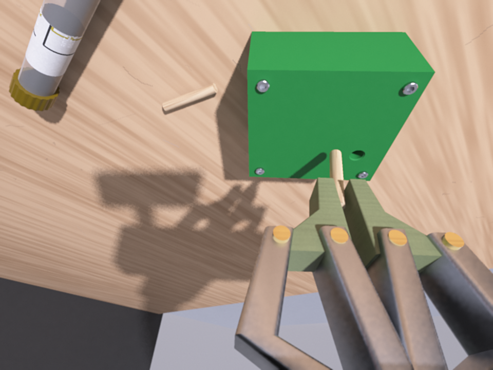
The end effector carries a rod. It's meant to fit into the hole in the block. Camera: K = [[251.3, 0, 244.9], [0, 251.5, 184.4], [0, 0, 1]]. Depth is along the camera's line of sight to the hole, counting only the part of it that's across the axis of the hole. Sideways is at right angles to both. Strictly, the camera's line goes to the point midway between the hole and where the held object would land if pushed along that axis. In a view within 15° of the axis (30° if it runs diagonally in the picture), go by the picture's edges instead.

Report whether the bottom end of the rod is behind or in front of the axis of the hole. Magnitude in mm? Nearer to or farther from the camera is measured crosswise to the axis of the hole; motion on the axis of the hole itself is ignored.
in front, 10 mm
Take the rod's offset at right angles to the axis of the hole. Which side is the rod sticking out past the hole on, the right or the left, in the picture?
left
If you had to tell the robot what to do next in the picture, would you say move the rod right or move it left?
I'd say move it right.
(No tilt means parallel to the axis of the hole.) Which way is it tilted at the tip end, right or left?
right
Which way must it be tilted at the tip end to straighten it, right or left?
left
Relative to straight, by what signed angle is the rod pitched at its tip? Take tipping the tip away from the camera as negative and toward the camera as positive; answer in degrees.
-13°
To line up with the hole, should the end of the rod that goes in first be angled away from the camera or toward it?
toward
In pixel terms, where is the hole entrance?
[357, 155]
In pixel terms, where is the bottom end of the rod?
[335, 154]
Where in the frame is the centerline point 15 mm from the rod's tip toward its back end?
[336, 177]
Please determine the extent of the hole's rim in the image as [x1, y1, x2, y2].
[350, 151, 363, 159]
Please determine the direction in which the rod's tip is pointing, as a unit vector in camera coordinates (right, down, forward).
[0.23, -0.66, 0.71]
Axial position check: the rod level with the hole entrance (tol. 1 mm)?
no
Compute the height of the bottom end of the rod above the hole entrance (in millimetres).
5 mm
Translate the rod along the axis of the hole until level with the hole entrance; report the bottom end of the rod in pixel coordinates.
[333, 145]
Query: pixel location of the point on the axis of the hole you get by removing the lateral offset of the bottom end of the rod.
[359, 164]
